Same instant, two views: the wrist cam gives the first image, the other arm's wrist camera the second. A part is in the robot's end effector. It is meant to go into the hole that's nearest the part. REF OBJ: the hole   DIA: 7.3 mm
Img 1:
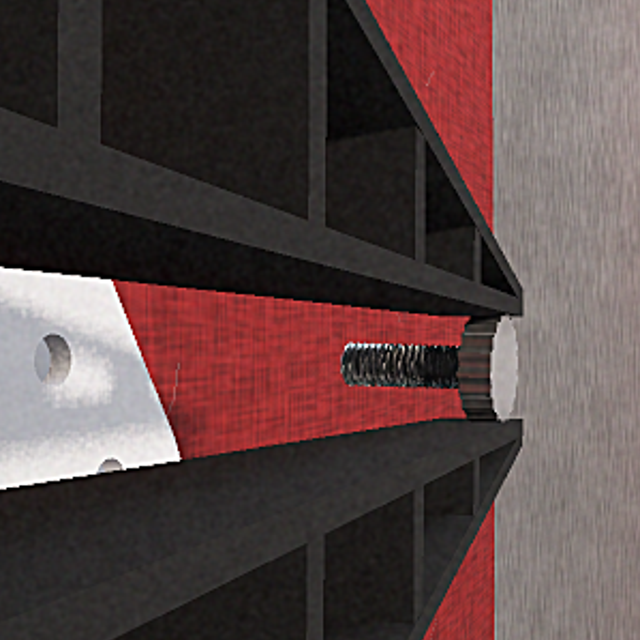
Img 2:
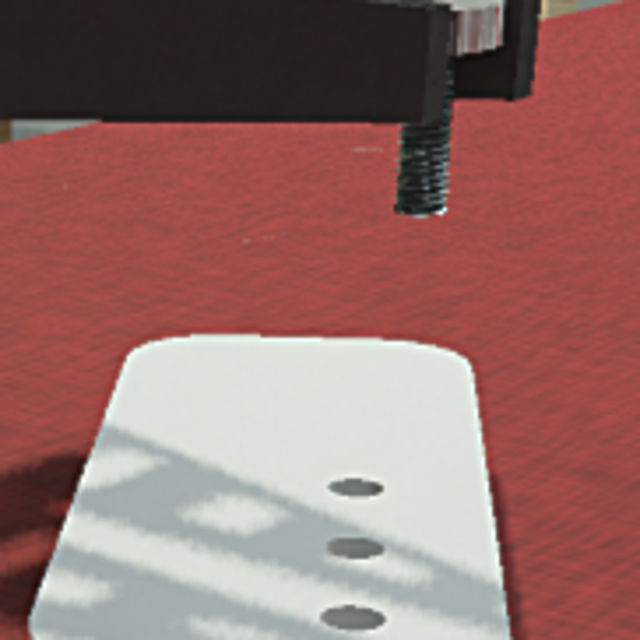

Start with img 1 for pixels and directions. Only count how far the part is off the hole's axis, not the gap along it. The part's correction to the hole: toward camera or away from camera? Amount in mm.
Toward camera, 5.3 mm.
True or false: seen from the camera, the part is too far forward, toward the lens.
False
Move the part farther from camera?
No
